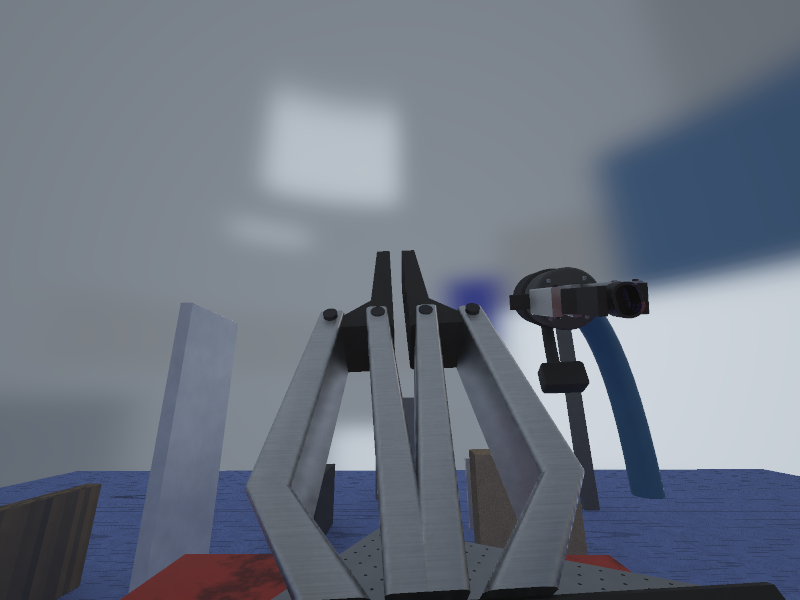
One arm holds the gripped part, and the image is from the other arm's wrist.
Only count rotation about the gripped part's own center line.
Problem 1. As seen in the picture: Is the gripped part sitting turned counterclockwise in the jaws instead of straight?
yes
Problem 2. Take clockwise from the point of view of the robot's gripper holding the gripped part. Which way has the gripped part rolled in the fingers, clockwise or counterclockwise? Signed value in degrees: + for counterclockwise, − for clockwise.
-12.0
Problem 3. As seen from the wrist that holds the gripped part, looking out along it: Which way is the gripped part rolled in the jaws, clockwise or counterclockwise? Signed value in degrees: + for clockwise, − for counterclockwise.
12.0
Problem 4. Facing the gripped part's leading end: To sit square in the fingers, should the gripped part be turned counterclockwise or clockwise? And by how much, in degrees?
clockwise, 12.0°
